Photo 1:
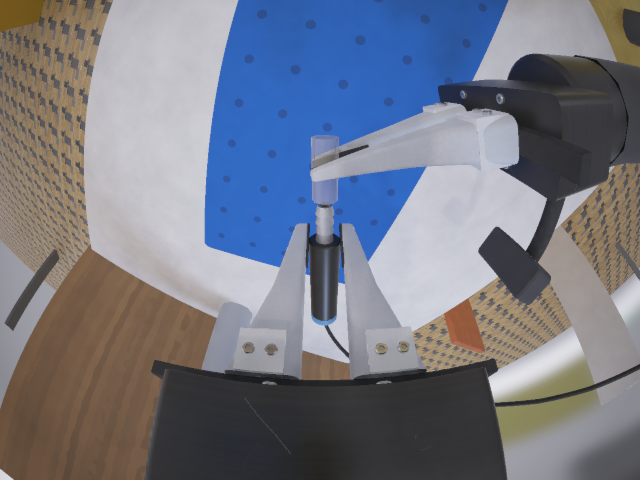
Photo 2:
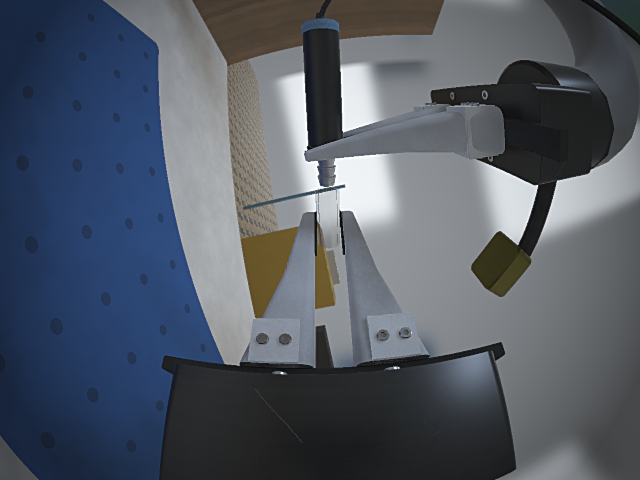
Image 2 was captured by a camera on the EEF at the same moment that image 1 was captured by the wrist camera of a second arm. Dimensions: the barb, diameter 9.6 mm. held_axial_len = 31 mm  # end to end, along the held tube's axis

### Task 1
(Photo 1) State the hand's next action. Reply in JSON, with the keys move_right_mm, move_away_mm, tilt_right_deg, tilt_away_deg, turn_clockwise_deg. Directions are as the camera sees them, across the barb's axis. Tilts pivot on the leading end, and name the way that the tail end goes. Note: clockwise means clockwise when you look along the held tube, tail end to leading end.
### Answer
{"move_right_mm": 0.0, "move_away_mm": 0.0, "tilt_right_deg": 0, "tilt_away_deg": 0, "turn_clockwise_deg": 0}
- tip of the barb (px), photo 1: (324, 205)
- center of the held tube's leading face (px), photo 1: (324, 199)
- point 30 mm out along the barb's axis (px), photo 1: (325, 145)
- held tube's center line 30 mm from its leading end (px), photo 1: (325, 139)
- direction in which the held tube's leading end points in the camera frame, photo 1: [0.00, 0.86, 0.51]
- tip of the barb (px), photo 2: (327, 184)
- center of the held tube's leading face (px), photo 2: (327, 190)
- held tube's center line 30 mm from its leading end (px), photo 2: (329, 241)
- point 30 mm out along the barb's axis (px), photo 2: (328, 236)
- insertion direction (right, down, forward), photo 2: [-0.04, -0.89, -0.46]
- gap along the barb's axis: 3.0 mm
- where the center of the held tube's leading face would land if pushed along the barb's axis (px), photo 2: (327, 184)
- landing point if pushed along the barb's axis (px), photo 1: (324, 205)
